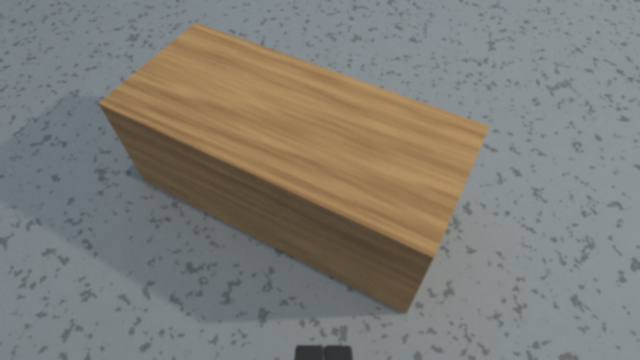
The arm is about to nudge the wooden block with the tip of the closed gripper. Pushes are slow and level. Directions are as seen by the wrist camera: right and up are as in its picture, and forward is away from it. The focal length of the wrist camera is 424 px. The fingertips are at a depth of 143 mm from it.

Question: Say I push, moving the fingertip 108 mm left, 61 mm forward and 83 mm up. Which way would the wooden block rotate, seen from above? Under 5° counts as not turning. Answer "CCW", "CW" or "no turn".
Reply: no turn
